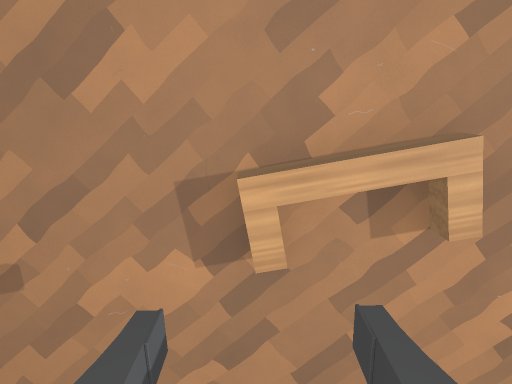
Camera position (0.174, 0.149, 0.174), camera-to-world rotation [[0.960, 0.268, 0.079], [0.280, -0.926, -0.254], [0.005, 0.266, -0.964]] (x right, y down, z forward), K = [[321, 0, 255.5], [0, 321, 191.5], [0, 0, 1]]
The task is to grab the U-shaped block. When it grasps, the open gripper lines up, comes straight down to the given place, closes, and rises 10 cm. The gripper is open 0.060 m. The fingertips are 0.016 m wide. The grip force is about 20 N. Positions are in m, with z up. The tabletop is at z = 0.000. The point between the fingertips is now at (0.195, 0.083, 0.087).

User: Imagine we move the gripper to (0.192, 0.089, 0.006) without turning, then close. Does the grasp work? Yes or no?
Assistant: Yes

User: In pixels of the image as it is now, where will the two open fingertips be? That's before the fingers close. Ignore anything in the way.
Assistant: (201, 221) and (309, 218)
